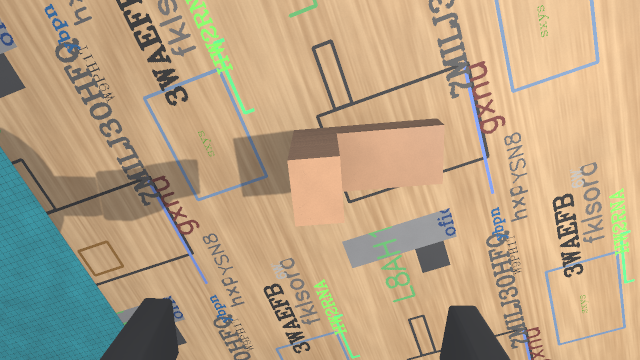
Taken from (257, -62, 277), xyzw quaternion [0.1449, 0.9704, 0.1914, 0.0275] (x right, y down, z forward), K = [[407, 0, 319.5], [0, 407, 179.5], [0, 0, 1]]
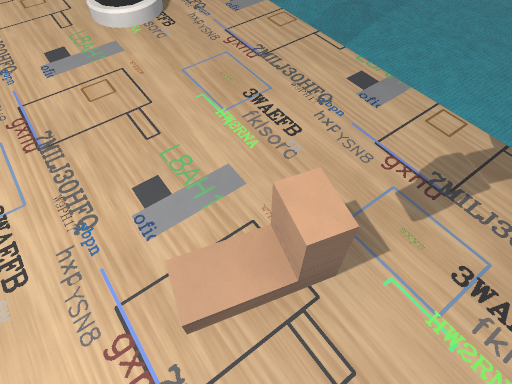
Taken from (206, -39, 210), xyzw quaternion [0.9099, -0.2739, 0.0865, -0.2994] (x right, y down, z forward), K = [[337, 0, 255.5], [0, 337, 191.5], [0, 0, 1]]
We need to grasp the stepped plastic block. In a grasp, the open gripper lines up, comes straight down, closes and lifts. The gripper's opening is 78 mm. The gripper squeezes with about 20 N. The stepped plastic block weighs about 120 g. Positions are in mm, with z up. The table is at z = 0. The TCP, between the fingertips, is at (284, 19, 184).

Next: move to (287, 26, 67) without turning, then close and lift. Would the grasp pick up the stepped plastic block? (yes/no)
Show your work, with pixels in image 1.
Open fingertips: (243, 189) and (381, 193)
Their height above the table: 67 mm
Way in: clear.
Between the pads: nothing. They close 3 mm short of it.
Answer: no

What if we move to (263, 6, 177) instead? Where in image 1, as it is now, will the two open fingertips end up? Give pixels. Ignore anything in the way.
(231, 259) and (499, 265)

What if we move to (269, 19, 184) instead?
(223, 315) and (495, 321)
